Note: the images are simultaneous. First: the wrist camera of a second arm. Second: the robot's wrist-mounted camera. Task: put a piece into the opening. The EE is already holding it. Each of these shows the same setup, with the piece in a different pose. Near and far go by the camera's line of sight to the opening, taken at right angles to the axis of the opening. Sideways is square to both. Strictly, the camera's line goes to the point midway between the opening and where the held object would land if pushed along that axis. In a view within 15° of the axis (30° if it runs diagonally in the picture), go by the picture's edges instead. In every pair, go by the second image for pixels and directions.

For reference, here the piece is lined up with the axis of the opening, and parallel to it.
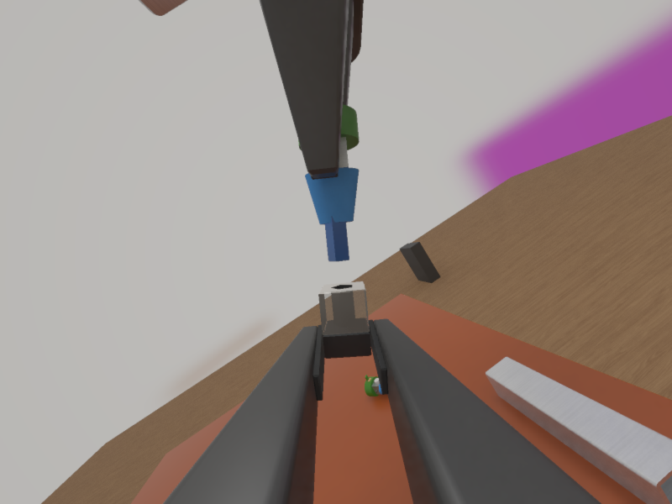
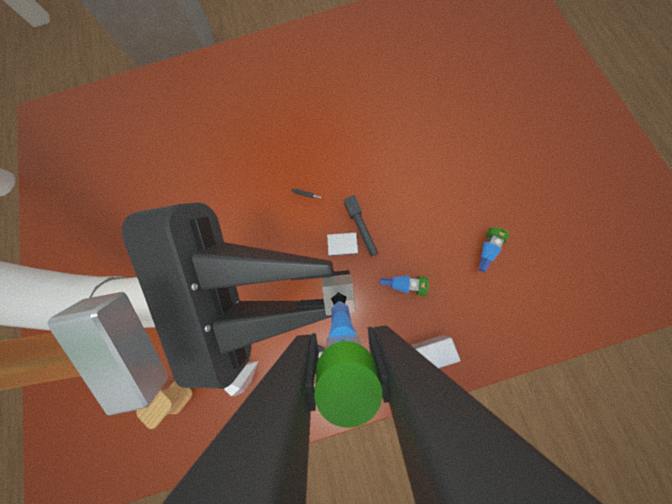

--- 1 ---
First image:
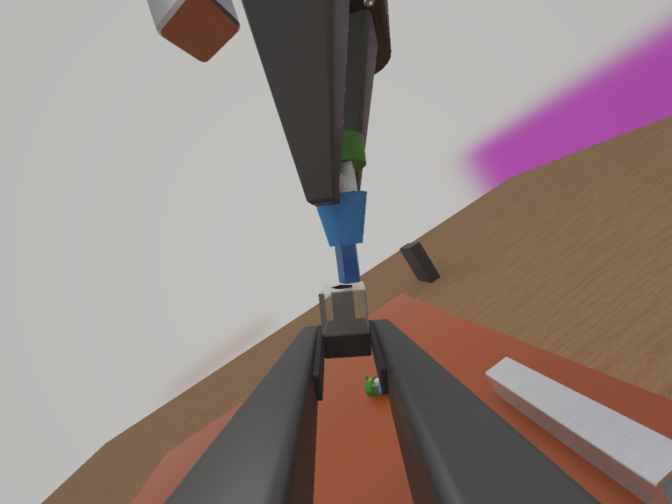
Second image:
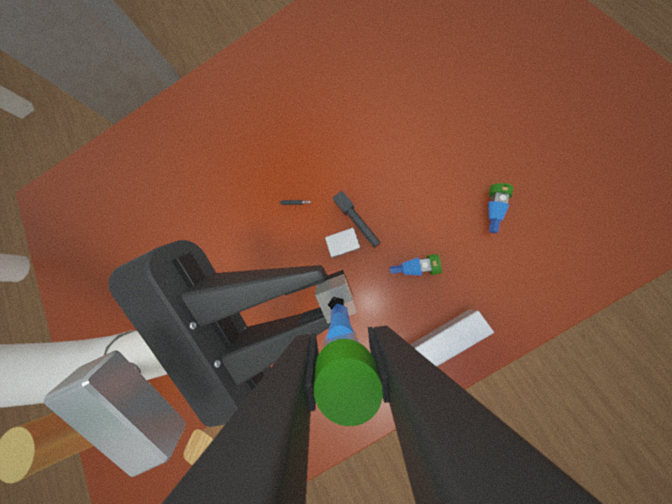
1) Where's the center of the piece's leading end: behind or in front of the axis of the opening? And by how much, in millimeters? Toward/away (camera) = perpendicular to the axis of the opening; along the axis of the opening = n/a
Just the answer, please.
behind, 3.7 mm
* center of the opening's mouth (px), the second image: (336, 304)

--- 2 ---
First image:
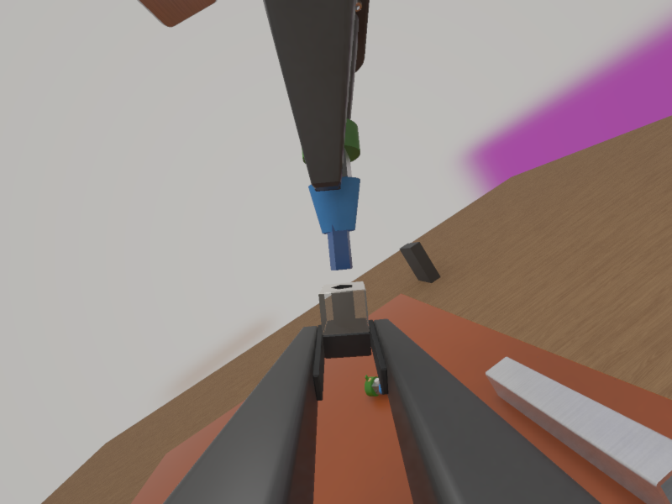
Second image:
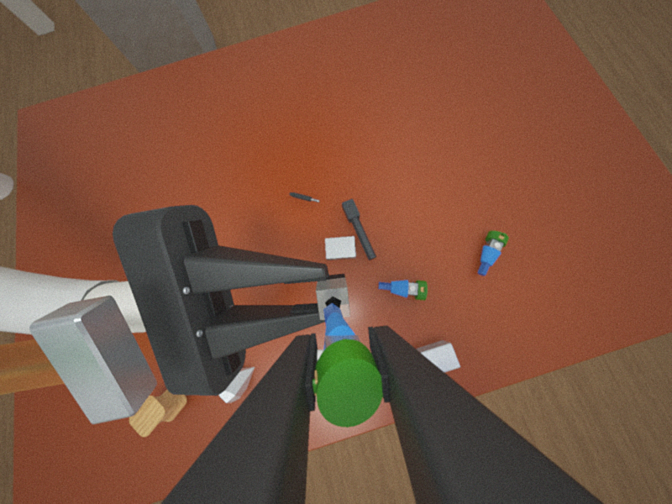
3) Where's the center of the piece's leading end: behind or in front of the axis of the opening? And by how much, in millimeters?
behind, 0.8 mm
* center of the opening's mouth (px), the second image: (333, 304)

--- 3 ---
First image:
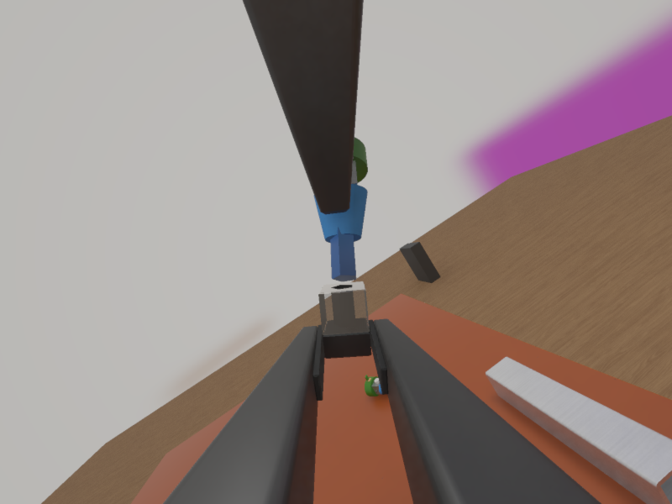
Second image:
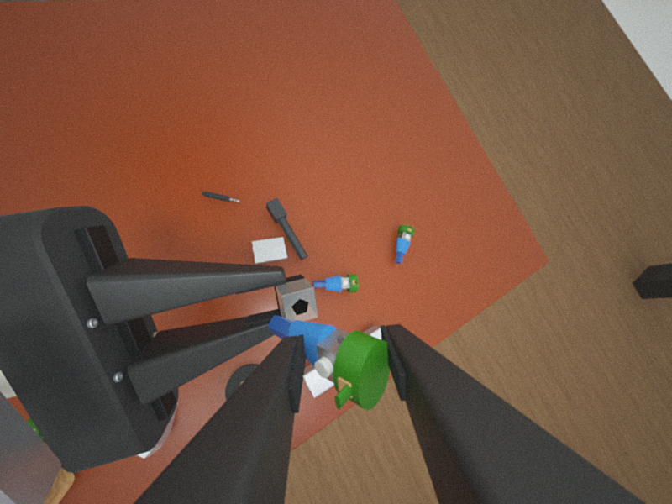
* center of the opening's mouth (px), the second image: (300, 307)

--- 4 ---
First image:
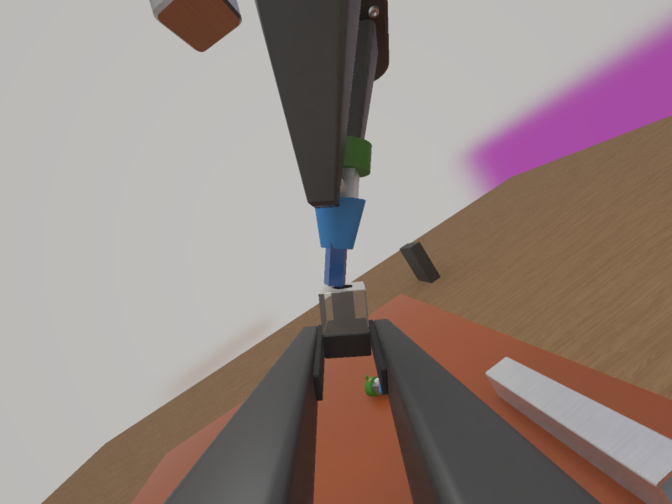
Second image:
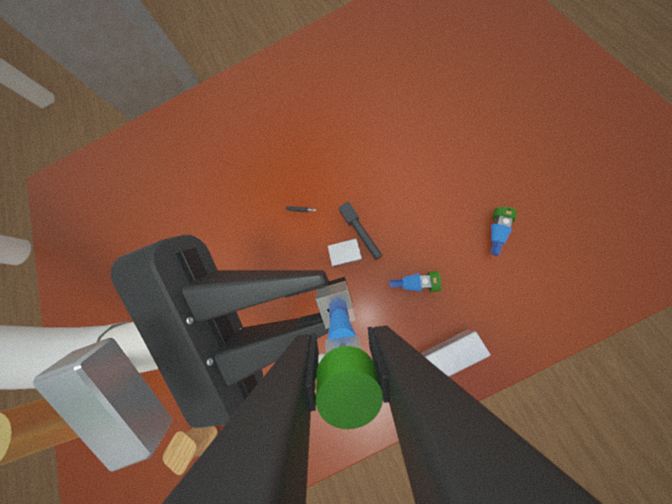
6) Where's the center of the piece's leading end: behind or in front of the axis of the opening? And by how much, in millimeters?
in front, 4.0 mm
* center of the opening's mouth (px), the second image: (336, 310)
